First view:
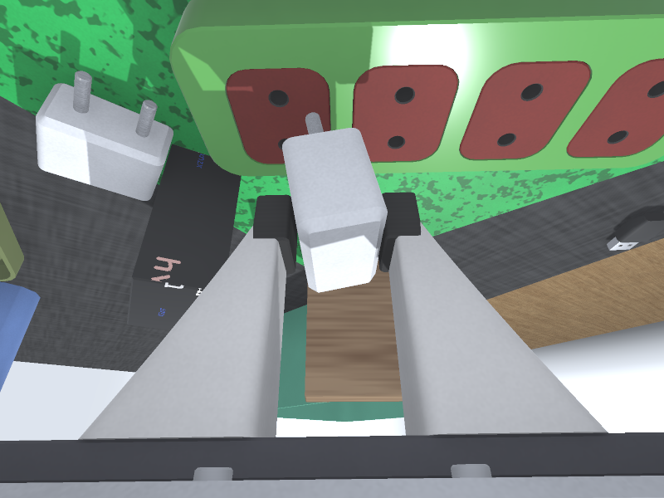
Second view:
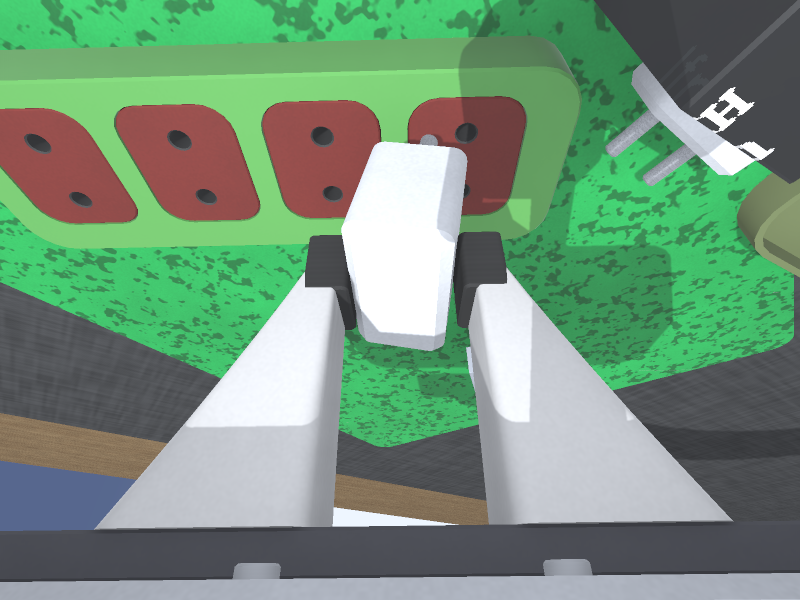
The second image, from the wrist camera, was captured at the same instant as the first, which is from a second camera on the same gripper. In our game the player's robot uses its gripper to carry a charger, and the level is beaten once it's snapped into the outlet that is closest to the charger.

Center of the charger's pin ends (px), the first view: [314, 141]
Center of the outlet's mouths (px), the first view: [283, 123]
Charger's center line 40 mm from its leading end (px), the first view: [340, 247]
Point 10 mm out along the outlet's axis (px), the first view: [281, 145]
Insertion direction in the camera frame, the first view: [-0.01, -0.86, 0.51]
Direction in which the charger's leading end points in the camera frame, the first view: [-0.20, -0.85, 0.49]
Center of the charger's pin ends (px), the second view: [428, 172]
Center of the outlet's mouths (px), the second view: [463, 164]
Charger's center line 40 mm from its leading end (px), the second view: [401, 285]
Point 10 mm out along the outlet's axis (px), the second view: [466, 186]
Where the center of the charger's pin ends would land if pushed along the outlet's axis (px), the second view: [427, 159]
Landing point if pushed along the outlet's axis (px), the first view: [314, 127]

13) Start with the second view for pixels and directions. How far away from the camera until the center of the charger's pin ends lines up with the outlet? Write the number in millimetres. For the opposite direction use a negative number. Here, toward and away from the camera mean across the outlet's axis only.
+4

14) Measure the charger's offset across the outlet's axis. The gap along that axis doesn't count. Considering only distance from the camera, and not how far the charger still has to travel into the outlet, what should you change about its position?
Move it farther from the camera

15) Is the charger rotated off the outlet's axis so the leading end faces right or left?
Right

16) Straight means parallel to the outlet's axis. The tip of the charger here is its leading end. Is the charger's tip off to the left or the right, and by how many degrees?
The right, 11°

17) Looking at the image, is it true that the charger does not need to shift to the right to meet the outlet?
No

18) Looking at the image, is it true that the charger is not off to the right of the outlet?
Yes

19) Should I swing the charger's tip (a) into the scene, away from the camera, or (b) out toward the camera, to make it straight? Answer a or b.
b
